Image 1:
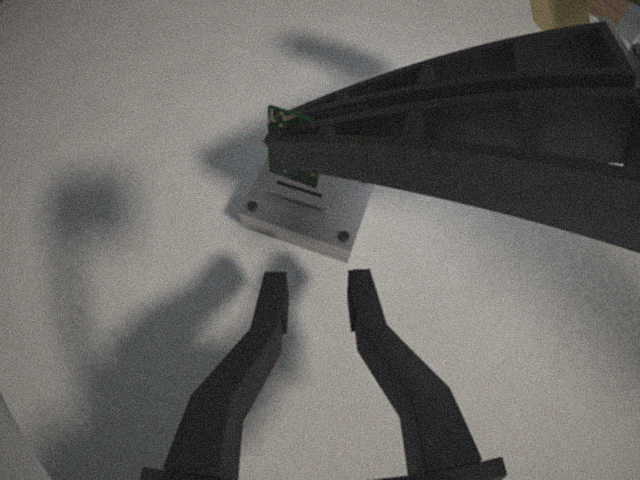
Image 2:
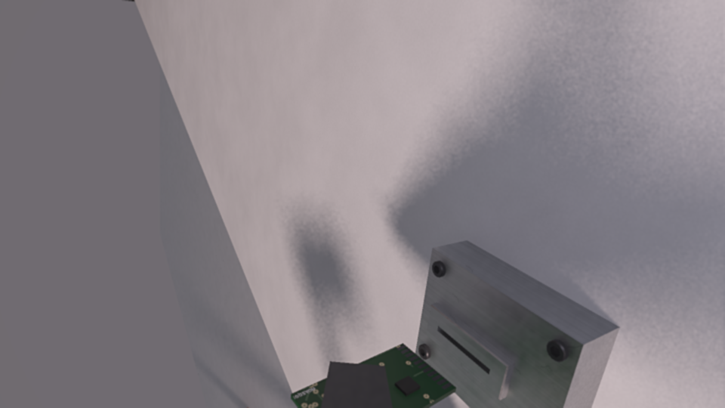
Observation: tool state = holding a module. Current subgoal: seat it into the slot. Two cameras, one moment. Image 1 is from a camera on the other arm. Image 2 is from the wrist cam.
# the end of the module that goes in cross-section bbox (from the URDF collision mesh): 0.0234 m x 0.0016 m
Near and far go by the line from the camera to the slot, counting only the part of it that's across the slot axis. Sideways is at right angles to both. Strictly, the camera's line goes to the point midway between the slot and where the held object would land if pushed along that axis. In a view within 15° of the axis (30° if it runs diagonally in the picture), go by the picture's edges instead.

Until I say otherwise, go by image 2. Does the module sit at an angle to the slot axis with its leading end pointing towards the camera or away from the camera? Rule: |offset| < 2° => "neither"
Away
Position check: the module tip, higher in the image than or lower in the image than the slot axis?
Lower
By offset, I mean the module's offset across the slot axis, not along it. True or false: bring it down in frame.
False
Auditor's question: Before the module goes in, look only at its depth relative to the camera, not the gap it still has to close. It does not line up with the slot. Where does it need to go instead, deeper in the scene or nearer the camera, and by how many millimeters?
Nearer the camera, 3.4 mm
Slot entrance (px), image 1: (298, 188)
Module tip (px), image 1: (292, 178)
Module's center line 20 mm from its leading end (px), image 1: (294, 152)
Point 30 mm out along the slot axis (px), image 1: (296, 150)
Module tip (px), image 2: (428, 365)
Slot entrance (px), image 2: (462, 348)
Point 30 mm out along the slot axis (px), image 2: (387, 378)
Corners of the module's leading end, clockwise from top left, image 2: (403, 342), (456, 387), (455, 391), (402, 346)
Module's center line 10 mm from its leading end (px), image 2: (405, 377)
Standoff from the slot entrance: 1.26 cm
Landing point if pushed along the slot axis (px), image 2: (457, 354)
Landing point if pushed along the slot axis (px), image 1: (293, 193)
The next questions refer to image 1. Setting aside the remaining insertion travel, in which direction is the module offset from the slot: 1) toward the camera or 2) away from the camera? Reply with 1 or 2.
1
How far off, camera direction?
2.3 mm too close to the camera.
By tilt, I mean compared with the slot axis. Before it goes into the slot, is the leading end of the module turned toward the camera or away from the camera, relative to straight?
away
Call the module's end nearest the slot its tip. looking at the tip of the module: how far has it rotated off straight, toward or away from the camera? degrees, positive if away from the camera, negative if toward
+2°
